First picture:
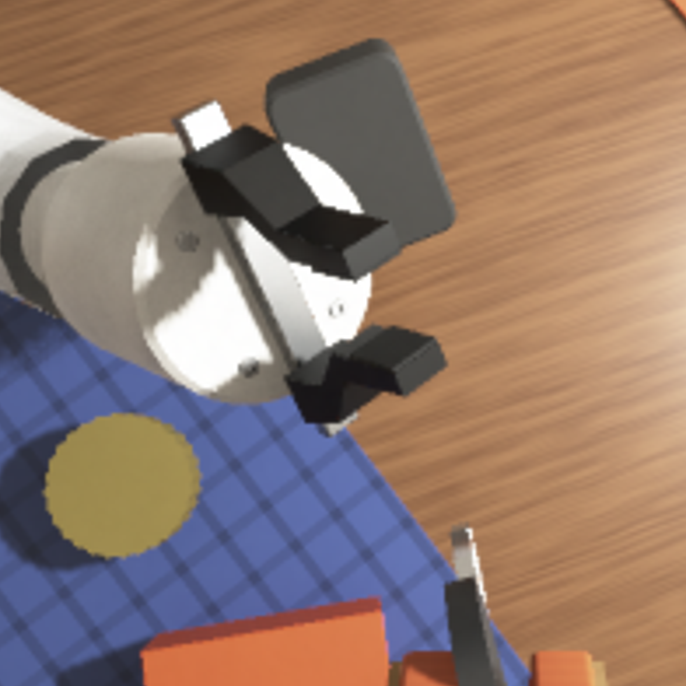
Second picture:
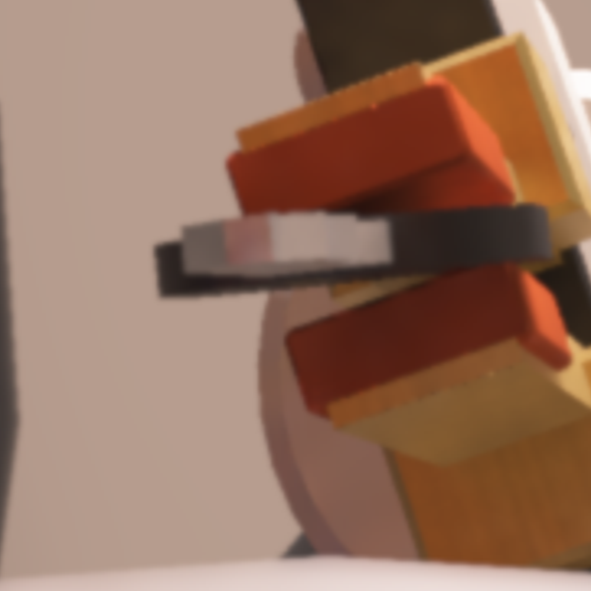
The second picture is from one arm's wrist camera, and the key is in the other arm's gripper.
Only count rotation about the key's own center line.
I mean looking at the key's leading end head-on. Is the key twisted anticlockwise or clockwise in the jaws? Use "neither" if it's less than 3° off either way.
Clockwise
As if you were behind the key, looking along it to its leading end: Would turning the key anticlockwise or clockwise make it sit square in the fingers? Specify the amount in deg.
Clockwise, 14°
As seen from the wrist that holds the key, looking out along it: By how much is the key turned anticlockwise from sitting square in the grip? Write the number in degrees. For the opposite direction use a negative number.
14
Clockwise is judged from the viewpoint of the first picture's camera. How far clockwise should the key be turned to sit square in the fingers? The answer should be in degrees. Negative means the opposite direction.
14
